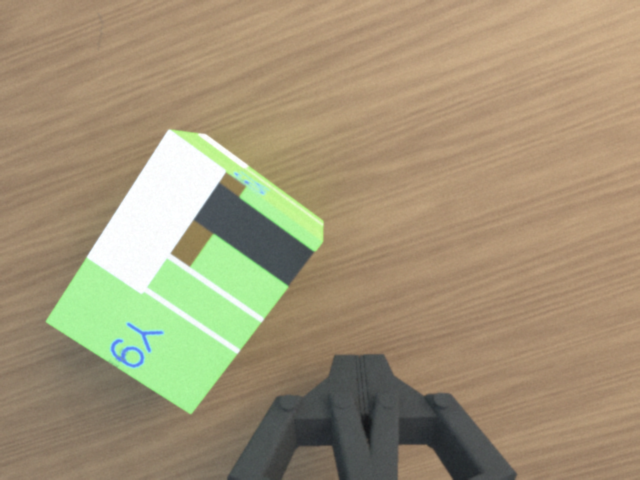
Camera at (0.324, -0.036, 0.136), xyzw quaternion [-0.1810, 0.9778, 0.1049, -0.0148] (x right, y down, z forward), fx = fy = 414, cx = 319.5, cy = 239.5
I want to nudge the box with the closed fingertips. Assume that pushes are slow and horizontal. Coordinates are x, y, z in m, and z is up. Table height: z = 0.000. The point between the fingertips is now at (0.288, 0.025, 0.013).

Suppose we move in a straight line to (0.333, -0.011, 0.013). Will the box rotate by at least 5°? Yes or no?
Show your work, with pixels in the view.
The push goes from (358, 368) to (264, 218).
In the view, it goes mostly up.
The center of mass is at (198, 266). Projected to the push's height, it's at (201, 263).
The push's line passes right of the center of mass.
Pushing up, right of the center of mass, turns it counterclockwise.
Answer: Yes
